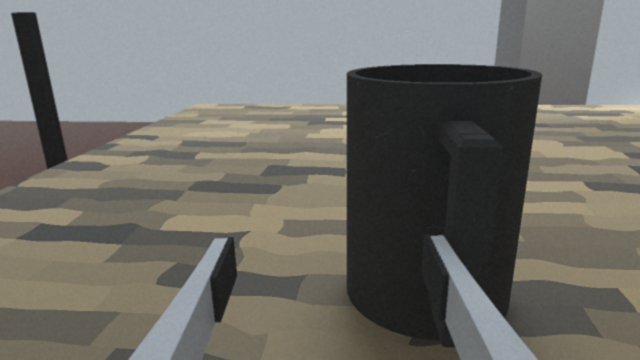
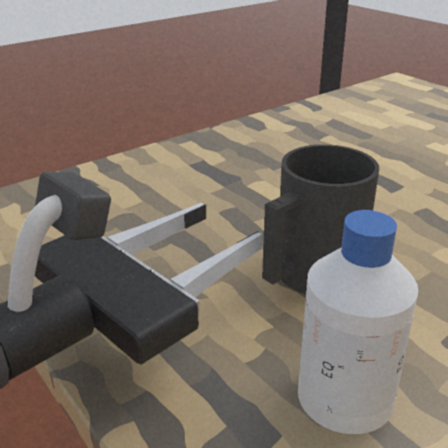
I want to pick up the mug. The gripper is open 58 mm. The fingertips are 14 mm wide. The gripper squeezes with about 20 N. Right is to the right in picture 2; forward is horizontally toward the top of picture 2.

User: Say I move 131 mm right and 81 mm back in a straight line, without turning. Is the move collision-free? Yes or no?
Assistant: No
